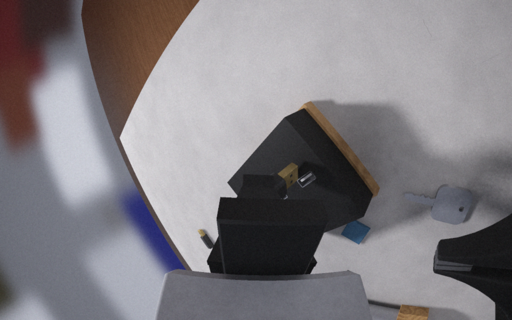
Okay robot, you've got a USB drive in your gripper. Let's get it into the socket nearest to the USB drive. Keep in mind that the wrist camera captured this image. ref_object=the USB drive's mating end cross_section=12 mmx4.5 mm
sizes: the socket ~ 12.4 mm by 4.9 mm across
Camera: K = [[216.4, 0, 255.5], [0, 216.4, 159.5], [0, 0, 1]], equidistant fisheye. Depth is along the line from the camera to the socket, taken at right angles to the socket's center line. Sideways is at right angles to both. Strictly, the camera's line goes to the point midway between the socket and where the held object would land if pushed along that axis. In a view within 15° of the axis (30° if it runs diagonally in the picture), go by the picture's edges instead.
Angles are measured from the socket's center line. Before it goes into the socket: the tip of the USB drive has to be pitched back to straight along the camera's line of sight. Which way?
Away from the lens
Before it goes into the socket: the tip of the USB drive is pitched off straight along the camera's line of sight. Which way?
Toward the lens
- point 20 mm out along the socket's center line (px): (288, 197)
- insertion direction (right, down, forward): [0.63, -0.40, 0.66]
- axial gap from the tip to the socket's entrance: 2.1 mm
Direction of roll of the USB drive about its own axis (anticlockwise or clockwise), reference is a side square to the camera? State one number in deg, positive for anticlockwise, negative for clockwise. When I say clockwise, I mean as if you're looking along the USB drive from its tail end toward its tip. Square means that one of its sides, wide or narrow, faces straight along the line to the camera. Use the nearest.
+31.3
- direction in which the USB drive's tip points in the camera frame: [0.75, -0.54, 0.38]
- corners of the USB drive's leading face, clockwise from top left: (292, 161), (298, 165), (298, 179), (292, 175)
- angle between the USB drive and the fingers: 52.2°
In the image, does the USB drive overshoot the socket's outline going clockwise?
No.
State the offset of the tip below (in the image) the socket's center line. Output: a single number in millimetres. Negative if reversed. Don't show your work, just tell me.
-7.9
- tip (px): (295, 170)
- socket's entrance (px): (306, 179)
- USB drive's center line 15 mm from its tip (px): (276, 186)
